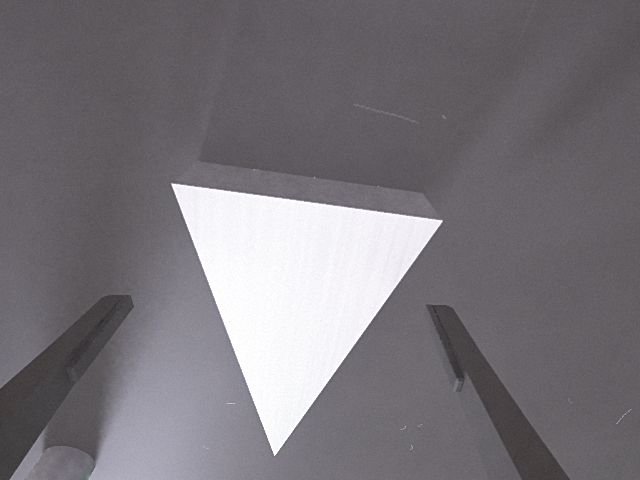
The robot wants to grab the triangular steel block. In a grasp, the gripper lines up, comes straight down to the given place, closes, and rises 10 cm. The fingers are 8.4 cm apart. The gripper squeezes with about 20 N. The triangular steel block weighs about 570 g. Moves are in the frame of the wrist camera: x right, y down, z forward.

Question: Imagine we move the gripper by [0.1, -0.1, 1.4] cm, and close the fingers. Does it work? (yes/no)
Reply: yes

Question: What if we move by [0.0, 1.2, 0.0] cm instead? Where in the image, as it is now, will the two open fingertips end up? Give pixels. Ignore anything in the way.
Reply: [133, 343] and [424, 352]

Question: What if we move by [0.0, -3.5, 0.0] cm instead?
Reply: [133, 177] and [424, 187]
